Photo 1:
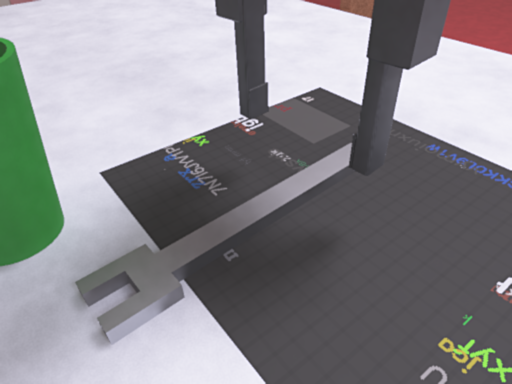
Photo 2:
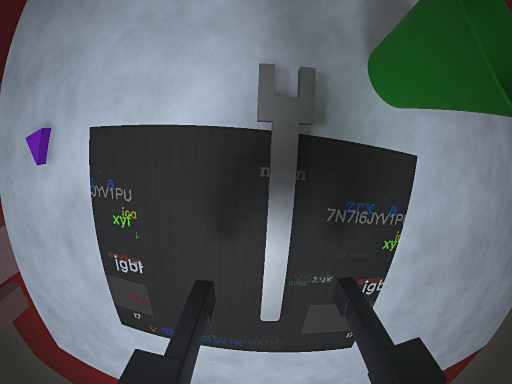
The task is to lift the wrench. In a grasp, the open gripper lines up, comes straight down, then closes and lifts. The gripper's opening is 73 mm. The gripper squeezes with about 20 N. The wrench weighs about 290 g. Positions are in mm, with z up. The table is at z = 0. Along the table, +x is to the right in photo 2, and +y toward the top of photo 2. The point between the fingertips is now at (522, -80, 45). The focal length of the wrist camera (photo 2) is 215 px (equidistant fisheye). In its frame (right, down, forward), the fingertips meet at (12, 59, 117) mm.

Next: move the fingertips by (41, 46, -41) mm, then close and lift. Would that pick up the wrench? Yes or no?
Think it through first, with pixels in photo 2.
Open fingertips: (280, 199) and (374, 198)
Their height above the table: 4 mm
Way in: a finger hits the wrench at (280, 190).
Answer: No
